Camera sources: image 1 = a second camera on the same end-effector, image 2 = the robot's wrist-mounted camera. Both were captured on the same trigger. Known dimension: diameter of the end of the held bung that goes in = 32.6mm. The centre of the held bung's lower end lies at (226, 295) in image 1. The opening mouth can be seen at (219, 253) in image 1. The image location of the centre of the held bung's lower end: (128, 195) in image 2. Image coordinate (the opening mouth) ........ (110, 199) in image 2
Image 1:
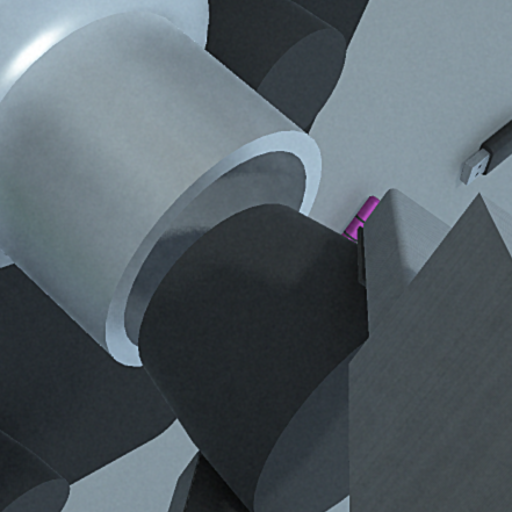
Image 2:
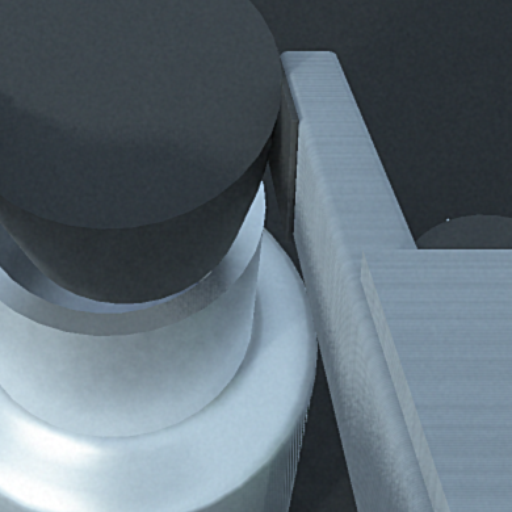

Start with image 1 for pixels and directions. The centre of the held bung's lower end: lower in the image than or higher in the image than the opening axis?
Lower

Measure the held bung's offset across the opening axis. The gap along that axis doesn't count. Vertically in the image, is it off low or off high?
Low

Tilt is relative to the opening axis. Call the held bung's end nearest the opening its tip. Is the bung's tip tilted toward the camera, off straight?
No.

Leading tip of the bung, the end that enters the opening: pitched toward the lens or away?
Away

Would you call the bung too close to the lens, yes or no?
Yes

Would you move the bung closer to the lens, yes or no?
No

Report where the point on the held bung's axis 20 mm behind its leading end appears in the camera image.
(332, 392)

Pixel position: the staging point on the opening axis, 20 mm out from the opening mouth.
(328, 350)

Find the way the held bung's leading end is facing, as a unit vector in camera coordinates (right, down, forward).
[-0.69, -0.62, 0.39]

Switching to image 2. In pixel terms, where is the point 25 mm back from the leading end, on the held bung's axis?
(114, 80)

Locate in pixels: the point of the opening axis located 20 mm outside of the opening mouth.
(104, 95)

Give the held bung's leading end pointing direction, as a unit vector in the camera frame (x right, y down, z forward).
[0.05, 0.53, 0.84]

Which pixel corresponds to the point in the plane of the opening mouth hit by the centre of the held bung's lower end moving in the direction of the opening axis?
(128, 222)

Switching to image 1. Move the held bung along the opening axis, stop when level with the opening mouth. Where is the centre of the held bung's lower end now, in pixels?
(195, 267)

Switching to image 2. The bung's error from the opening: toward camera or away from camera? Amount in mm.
Toward camera, 4 mm.

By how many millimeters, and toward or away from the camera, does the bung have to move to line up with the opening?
4 mm away from the camera.
